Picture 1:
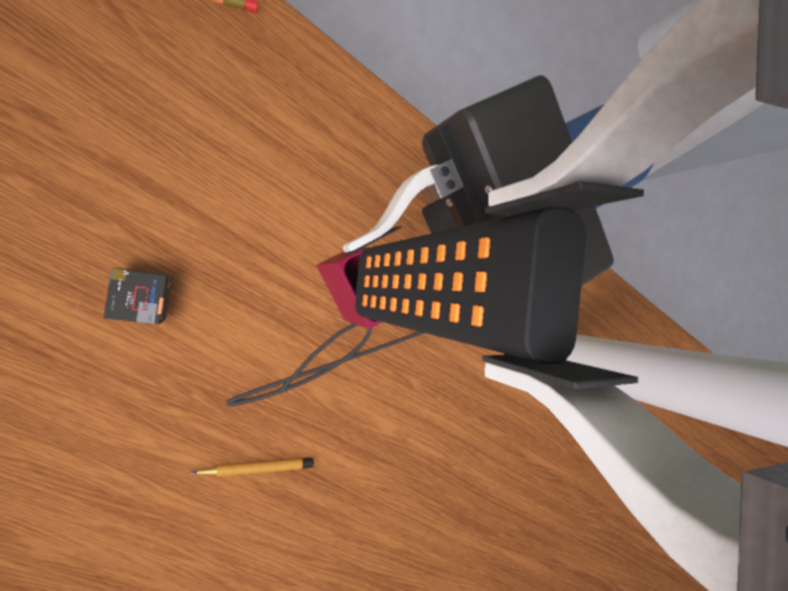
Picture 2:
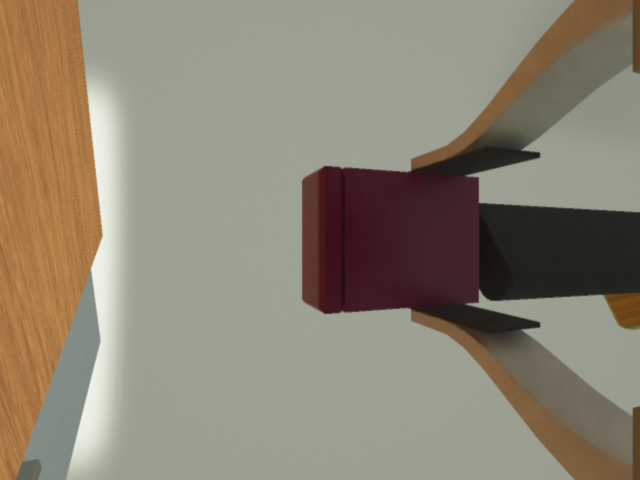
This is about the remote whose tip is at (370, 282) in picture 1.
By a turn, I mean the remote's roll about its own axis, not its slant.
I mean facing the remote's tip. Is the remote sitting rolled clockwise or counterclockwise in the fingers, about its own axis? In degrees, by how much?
counterclockwise, 5 degrees
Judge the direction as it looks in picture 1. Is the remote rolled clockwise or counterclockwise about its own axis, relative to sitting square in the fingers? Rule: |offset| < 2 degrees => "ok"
clockwise
